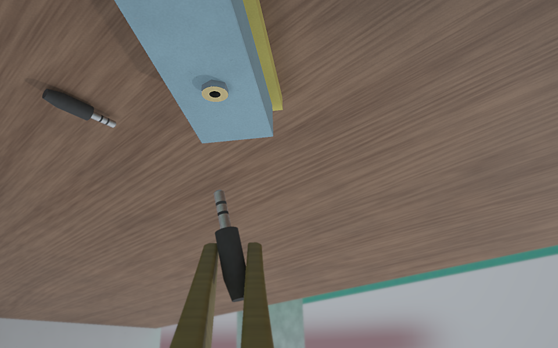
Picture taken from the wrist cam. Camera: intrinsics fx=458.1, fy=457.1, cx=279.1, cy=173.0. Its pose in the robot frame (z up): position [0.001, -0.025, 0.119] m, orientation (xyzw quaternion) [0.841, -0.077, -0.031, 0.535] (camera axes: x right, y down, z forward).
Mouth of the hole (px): (214, 94)
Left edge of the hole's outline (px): (209, 94)
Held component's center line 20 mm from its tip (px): (230, 249)
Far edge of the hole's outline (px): (214, 97)
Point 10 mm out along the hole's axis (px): (214, 117)
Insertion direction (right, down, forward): [-0.03, -0.90, 0.43]
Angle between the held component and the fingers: 26°
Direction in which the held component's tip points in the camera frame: [-0.23, -0.88, 0.41]
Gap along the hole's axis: 40.8 mm
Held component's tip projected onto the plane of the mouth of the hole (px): (221, 89)
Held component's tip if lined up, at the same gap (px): (211, 195)

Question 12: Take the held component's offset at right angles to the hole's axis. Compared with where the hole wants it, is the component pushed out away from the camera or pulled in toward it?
Pulled in

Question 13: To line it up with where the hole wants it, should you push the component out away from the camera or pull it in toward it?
Push out

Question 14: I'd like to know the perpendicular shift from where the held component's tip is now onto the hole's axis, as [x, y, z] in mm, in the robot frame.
[-3.3, -2.7, 0.0]

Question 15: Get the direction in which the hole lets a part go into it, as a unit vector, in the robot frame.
[0.00, 0.00, -1.00]

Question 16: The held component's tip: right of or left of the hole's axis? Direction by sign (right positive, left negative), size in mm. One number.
2.4

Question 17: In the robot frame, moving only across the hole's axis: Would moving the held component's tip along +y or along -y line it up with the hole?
-y

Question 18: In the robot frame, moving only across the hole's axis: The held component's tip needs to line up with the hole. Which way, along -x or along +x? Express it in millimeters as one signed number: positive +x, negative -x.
-3.3

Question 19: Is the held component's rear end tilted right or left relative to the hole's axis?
Right

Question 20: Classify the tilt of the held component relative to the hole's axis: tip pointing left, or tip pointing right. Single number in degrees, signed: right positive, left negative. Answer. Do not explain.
-12
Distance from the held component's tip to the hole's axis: 4.2 mm
